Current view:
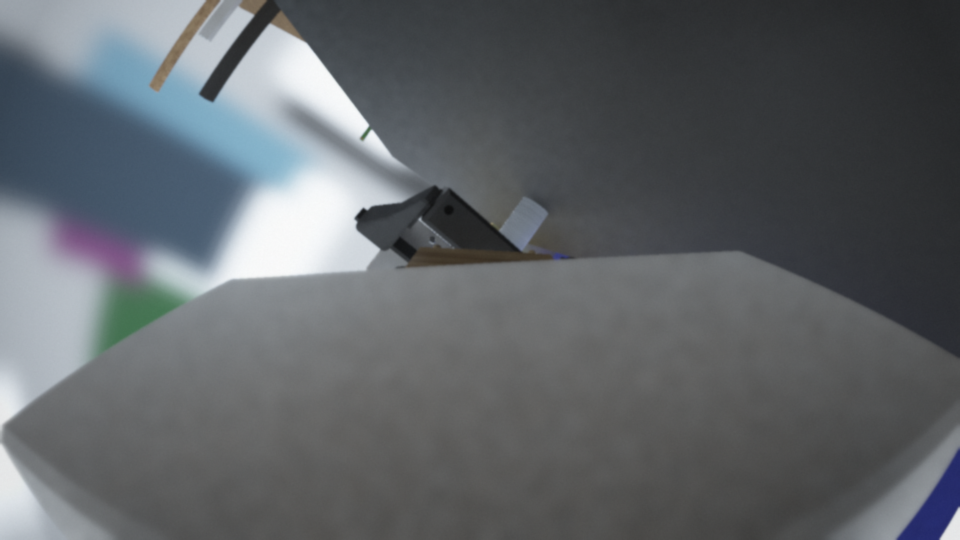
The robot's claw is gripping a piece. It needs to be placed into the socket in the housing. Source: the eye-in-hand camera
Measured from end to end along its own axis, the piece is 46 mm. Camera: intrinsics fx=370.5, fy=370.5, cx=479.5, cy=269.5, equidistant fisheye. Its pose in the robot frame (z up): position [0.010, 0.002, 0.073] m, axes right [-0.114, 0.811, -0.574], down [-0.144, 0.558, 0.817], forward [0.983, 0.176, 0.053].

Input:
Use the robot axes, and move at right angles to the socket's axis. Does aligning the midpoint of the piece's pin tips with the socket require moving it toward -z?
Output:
yes

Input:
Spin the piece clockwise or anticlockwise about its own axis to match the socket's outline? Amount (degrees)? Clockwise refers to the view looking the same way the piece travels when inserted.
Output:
38° clockwise

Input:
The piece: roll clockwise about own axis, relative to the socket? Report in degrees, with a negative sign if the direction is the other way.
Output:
-38

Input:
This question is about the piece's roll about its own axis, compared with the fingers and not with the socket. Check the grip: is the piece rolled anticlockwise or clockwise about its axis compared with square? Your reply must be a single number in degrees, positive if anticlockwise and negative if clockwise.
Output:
-7

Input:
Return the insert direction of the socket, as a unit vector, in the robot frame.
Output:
[1.00, -0.08, -0.06]

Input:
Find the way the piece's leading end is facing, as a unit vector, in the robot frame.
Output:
[0.99, 0.02, -0.17]

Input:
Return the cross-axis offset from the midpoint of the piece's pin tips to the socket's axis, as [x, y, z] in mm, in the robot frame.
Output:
[-0.4, -2.2, -3.6]

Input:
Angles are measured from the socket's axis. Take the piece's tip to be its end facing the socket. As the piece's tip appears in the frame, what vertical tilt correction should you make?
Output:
Tip tilted down

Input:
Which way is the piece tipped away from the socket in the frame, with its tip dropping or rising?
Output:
rising

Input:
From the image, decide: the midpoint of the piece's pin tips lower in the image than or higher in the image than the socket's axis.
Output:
lower

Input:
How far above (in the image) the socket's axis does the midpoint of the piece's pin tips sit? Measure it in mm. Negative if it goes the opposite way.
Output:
-4.2
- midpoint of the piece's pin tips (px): (484, 251)
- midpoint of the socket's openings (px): (483, 240)
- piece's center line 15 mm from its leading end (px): (484, 259)
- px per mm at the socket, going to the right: 2.2

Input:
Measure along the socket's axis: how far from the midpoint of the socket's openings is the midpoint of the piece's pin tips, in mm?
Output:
Unclear when looking along the axis: about 2 to 19 mm. A look from the side would settle it.
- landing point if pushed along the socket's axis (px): (483, 249)
